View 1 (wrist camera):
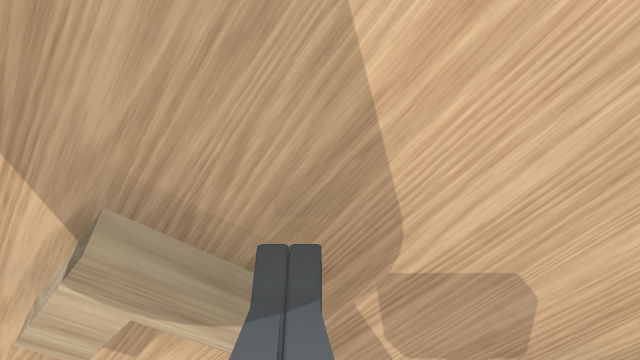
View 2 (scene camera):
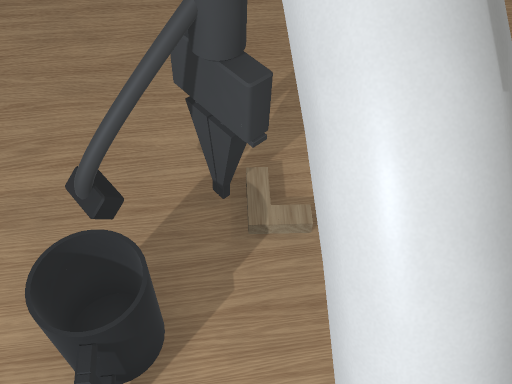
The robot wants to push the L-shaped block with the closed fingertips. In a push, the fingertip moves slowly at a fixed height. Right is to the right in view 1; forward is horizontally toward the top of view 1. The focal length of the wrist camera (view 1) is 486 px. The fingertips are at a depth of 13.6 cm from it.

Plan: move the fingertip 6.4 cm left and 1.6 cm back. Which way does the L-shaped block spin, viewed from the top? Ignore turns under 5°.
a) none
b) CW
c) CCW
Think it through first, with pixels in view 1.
The push goes from [290, 254] to [82, 284].
In view 1, it goes mostly left.
The center of mass is at [152, 300].
The push's line passes above the center of mass.
Pushing left, above the center of mass, turns it counterclockwise.
Answer: c

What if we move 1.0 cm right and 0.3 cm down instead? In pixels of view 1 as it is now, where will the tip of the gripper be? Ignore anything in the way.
[327, 244]
